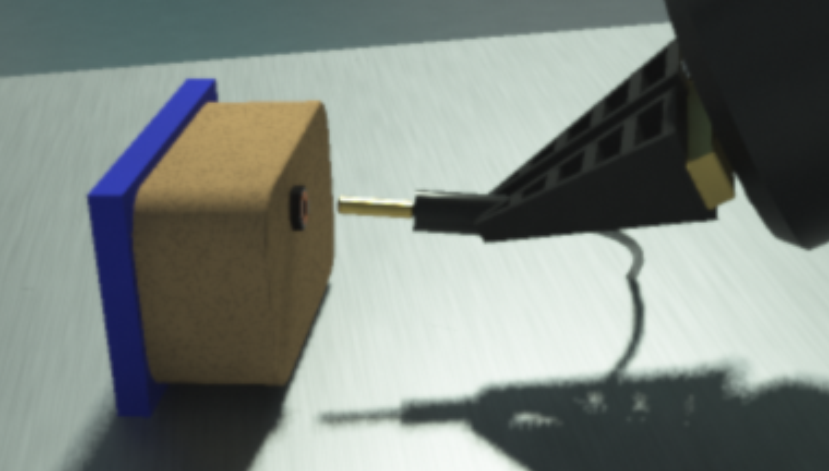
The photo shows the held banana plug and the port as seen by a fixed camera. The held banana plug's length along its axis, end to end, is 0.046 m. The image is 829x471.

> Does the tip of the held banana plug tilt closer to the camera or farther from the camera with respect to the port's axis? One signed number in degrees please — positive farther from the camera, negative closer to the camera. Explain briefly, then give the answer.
If it were straight, the held banana plug would be seen about 81° from end-on
It's seen about 87° from end-on
Its back end leans 87 - 81 = 6° farther from the camera, so its tip points closer to the camera
So: -6
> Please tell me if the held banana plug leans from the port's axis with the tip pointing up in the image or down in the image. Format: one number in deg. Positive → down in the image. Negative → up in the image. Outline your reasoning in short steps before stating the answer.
Tip at [337, 205]
30 mm back along its center line: [465, 214]
If it were straight, that would be at [465, 204]
The difference has a component of 9.4 px down in the image
At about 4.33 px/mm, that's 9.4 / 4.33 = 2.2 mm
Its back end leans asin(2.2 / 30) = 4° that way, so its tip points up in the image
So: -4
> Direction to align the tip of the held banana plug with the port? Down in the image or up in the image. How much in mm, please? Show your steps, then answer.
Tip at [337, 205], port at [304, 208]
Gap along the axis ≈ 7.6 mm
Pushed straight in, it lands at [305, 205]
Its miss has a component of 2.5 px up in the image
Scale that way ≈ 4.28 px/mm
Offset = 2.5 / 4.28 = 0.6 mm
So: 0.6 mm down
